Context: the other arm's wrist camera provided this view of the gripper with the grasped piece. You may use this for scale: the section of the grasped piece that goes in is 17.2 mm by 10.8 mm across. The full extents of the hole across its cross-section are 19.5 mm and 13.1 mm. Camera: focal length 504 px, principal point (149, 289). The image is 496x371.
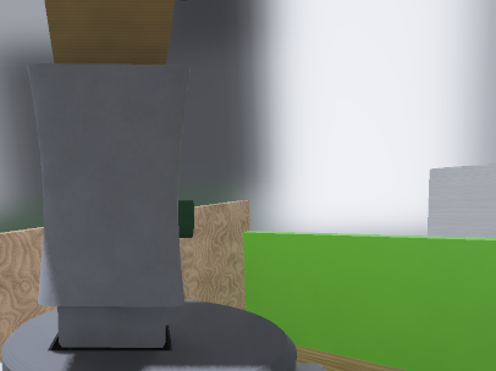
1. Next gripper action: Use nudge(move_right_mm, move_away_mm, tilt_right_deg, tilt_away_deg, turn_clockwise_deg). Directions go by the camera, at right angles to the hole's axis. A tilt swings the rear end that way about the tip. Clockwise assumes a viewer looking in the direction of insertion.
nudge(-0.3, 0.7, 0, 0, 0)
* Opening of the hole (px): (112, 337)
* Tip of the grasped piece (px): (114, 337)
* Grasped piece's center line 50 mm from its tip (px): (111, 19)
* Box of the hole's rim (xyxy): [49, 325, 170, 350]
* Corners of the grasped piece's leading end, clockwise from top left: (71, 327), (160, 328), (162, 347), (61, 347)
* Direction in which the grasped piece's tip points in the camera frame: [-0.01, 0.97, 0.23]
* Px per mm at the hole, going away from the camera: 1.8
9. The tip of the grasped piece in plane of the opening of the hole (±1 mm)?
Yes
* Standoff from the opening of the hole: 0.2 mm
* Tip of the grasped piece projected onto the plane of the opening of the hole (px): (114, 338)
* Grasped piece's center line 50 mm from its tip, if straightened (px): (109, 19)
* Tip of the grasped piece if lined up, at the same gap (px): (112, 336)
